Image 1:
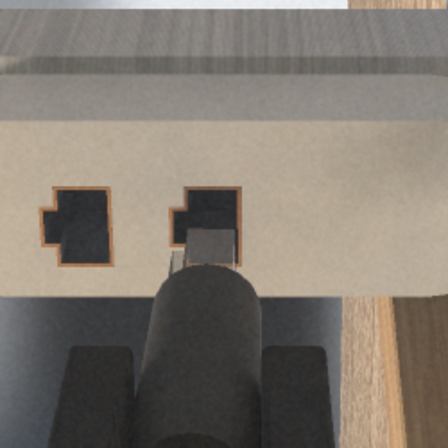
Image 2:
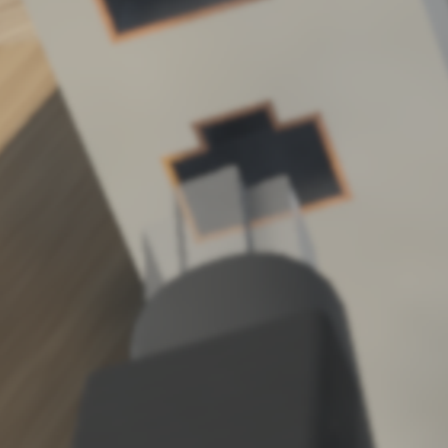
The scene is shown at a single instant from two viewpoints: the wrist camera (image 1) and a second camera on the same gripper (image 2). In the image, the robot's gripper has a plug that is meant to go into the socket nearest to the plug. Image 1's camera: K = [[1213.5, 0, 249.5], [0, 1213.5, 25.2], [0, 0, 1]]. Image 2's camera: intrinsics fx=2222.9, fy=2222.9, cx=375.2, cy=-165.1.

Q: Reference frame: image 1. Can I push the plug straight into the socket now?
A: Not yet. Swing the plug's back end 8 degrees away from the viewer, pivoting on its leading end. Move the plug 2 mm toward the viewer. Then guide it straight in.
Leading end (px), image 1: (211, 266)
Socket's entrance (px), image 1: (212, 227)
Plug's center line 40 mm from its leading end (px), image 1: (197, 425)
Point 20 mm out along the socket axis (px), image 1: (208, 306)
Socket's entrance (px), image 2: (257, 178)
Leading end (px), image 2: (228, 235)
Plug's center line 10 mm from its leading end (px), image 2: (236, 302)
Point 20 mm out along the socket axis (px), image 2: (243, 321)
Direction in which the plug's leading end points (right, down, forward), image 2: [-0.12, -0.32, 0.94]
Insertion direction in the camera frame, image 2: [0.00, -0.37, 0.93]
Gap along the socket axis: 7 mm
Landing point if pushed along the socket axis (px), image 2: (234, 185)
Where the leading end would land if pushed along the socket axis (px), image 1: (213, 238)
